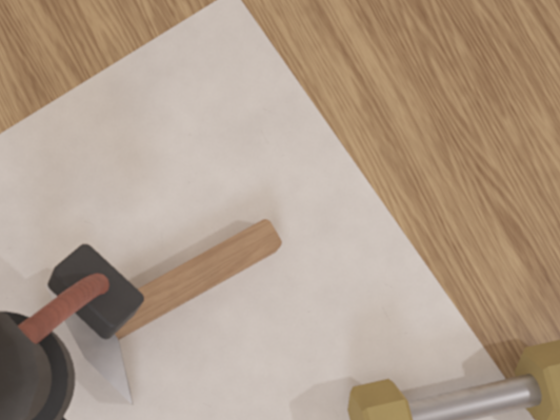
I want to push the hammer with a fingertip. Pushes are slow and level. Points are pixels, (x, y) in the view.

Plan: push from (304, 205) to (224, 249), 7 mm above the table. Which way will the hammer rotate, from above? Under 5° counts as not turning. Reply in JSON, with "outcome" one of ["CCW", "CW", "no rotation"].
{"outcome": "no rotation"}
